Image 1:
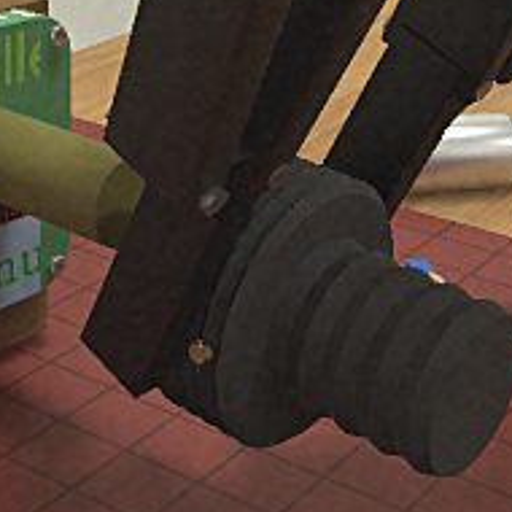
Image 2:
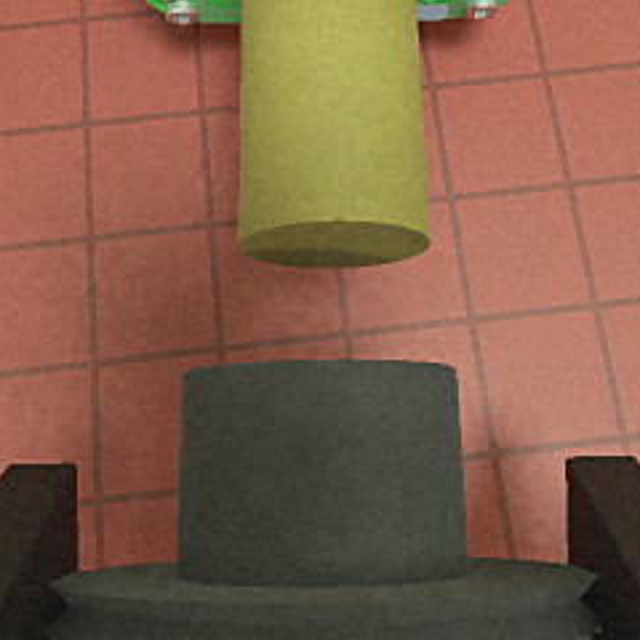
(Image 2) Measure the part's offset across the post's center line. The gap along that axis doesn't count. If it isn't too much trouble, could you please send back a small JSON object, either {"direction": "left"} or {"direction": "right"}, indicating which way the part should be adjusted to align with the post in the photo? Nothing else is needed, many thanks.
{"direction": "right"}

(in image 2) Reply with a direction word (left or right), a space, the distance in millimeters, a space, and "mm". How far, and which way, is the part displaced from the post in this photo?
left 1.9 mm

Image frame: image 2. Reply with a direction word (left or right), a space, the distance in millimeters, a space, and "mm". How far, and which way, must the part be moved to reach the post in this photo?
right 1.9 mm

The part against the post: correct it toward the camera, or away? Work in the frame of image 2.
toward the camera

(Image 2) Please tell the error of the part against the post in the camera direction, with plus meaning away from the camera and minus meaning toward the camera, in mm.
+4.8 mm

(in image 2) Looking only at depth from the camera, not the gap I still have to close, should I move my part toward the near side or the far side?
Toward the near side.

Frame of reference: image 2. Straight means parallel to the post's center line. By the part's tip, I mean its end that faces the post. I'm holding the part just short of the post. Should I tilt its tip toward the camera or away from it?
Away from the camera.

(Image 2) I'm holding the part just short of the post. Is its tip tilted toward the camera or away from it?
Toward the camera.

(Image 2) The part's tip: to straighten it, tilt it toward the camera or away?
Away, by 4°.
